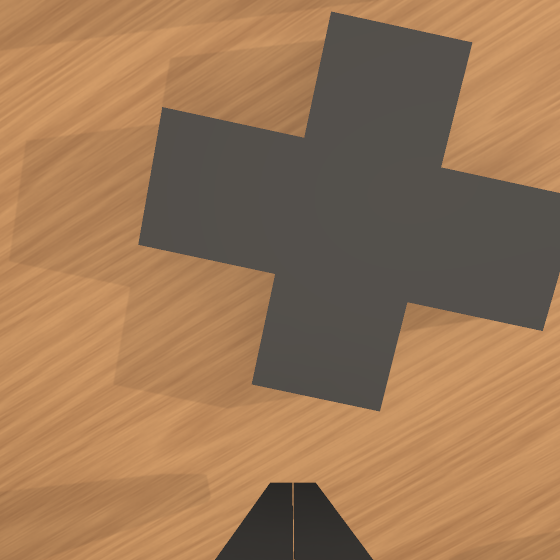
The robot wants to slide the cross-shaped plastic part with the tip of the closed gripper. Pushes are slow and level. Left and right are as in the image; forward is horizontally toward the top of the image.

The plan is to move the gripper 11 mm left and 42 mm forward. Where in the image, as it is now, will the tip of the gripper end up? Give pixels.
[247, 323]

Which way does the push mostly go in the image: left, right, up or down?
up

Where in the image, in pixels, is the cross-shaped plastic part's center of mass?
[351, 220]

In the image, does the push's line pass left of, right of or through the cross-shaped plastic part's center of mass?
Left of it

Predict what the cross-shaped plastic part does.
It slides, and turns clockwise by about 15° (seen from above).

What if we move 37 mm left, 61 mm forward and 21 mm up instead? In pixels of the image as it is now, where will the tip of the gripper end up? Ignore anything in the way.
[98, 247]
